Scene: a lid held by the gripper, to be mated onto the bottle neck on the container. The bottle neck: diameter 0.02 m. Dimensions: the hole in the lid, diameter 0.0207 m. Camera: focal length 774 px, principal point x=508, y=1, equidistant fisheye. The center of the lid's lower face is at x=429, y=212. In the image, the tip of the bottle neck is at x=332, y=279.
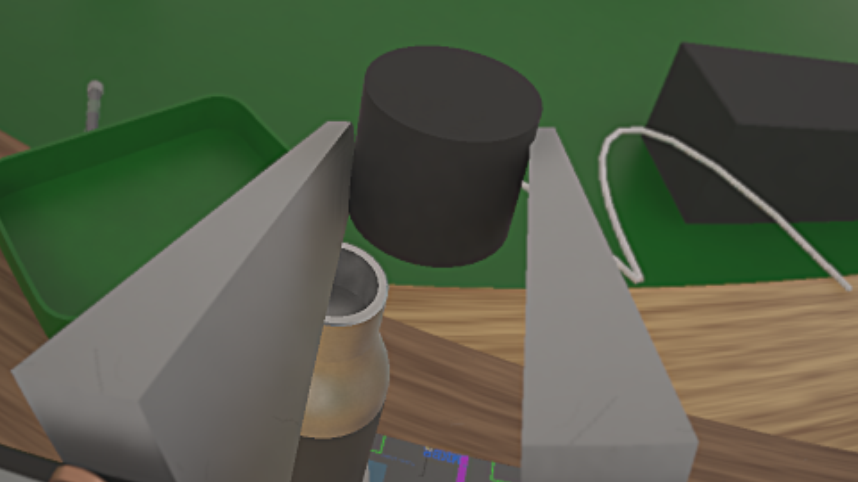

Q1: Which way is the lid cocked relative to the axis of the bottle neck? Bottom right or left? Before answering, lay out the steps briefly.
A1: Bottom at x=429, y=212
20 mm back along its center line: x=452, y=99
If it were straight, that would be at x=458, y=105
The difference has a component of 6.8 px left
At about 7.47 px/mm, that's 6.8 / 7.47 = 0.9 mm
Its top leans asin(0.9 / 20) = 3° that way, so its bottom points right
Answer: Right

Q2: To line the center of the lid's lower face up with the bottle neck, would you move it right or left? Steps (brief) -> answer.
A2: Bottom at x=429, y=212, bottle neck at x=332, y=279
Gap along the axis ≈ 25.9 mm
Pushed straight on, it lands at x=400, y=318
Its miss has a component of 74.9 px right
Scale that way ≈ 5.85 px/mm
Offset = 74.9 / 5.85 = 12.8 mm
Answer: Left

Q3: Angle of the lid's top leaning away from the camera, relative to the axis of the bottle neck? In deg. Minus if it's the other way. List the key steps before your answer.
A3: If it were straight, the lid would be seen about 47° from end-on
It's seen about 51° from end-on
Its top leans 51 - 47 = 4° farther from the camera, so its bottom points closer to the camera
Answer: +4

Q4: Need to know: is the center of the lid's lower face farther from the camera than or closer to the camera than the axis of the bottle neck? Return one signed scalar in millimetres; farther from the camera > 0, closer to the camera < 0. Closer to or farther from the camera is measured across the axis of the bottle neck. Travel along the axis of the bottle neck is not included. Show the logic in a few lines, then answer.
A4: Bottom at x=429, y=212, bottle neck at x=332, y=279
Gap along the axis ≈ 25.9 mm
Pushed straight on, it lands at x=400, y=318
Its miss has a component of 22.1 px closer to the camera
Scale that way ≈ 4.36 px/mm
Offset = 22.1 / 4.36 = 5.1 mm
Answer: -5.1

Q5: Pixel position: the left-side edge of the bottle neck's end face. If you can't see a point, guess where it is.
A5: x=278, y=266

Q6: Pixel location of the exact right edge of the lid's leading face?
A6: x=509, y=226

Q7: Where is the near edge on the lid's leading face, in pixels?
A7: x=420, y=267

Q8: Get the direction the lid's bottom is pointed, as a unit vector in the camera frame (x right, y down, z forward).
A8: [-0.21, 0.90, 0.39]

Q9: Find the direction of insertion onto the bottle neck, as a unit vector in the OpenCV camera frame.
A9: [-0.25, 0.86, 0.44]

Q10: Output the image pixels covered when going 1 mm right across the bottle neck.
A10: 5.8

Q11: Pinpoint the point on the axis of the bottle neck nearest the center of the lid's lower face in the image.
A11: x=350, y=171
